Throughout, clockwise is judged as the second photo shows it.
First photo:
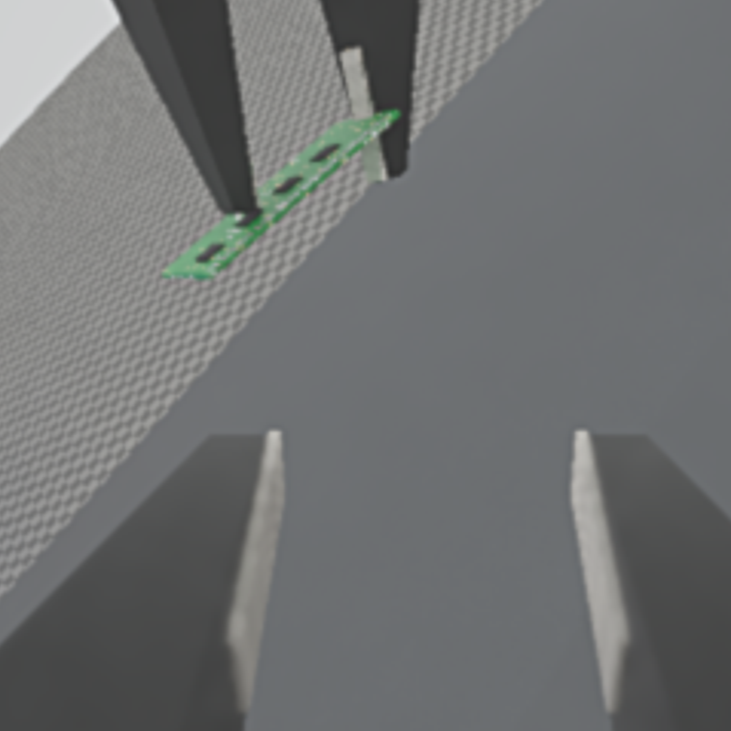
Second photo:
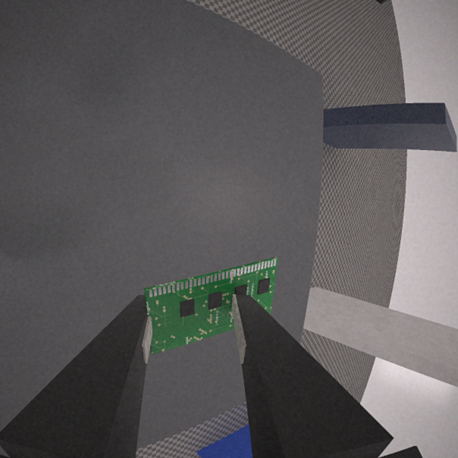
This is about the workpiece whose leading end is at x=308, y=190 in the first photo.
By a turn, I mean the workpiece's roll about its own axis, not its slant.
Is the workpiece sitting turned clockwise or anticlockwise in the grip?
Anticlockwise

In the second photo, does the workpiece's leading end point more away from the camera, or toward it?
Toward
